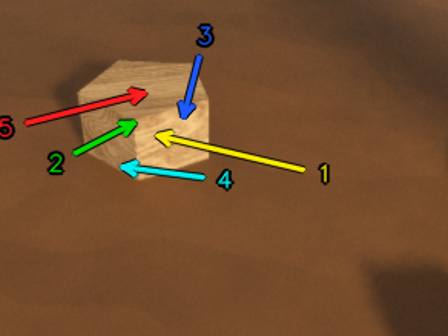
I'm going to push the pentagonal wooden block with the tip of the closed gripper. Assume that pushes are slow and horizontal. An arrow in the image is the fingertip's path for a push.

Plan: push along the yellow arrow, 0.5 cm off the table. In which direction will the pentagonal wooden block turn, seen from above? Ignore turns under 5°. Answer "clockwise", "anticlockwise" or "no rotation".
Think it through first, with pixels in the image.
The push goes from (303, 169) to (158, 135).
In the image, it goes mostly left.
The center of mass is at (148, 115). Projected to the push's height, it's at (149, 133).
The push's line passes through the center of mass.
Pushing left, through the center of mass, slides it with almost no turn.
Answer: no rotation
